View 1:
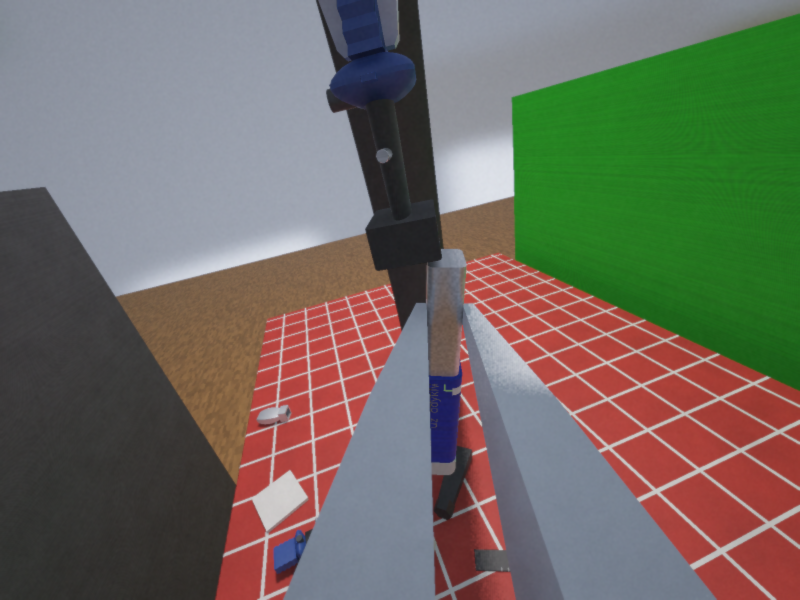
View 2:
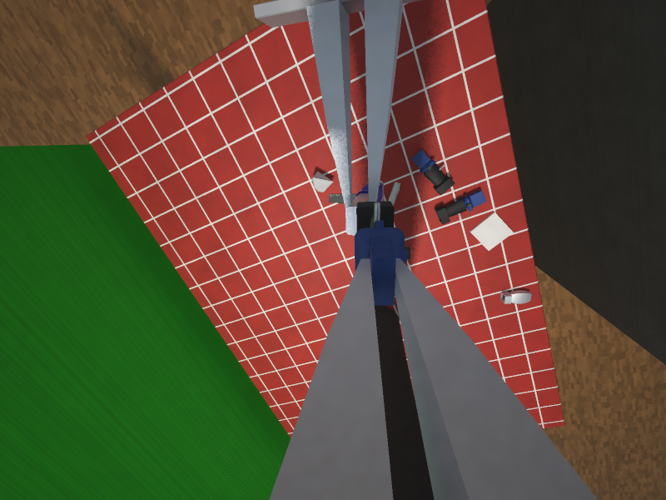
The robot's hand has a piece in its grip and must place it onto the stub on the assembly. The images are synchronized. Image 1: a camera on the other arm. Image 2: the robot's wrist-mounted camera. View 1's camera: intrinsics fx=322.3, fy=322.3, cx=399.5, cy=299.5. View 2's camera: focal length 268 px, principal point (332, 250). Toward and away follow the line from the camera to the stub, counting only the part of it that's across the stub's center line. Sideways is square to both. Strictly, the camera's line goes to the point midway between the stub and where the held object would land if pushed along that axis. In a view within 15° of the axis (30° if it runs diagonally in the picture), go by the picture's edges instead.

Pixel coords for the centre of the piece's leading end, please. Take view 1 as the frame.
(409, 251)

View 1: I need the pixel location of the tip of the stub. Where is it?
(445, 257)

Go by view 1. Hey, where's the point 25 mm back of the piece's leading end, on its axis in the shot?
(394, 175)

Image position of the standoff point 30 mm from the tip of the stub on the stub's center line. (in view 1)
(449, 162)

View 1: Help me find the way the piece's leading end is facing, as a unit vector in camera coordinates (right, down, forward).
[0.20, 0.88, 0.44]

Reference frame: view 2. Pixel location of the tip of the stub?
(355, 221)

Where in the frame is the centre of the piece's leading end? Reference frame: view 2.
(373, 223)

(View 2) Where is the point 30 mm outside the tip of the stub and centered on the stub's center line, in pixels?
(344, 237)

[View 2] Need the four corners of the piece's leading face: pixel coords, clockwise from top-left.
(356, 202), (391, 200), (390, 243), (357, 244)

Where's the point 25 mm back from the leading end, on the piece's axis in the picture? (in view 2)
(376, 236)

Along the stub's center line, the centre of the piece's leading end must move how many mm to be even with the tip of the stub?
2.1 mm

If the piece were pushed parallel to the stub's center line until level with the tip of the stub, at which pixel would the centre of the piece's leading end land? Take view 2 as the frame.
(374, 222)

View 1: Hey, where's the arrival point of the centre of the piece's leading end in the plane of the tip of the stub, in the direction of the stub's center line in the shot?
(409, 257)

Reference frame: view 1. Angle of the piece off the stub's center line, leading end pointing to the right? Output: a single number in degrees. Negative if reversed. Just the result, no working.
10

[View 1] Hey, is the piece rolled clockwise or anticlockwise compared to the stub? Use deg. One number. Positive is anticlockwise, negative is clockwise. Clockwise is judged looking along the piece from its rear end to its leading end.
0

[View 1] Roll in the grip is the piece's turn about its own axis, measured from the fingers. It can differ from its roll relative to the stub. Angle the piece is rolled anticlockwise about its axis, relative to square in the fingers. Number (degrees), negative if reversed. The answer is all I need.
0

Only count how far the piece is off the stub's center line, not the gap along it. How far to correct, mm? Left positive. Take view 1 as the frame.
-12.3 mm
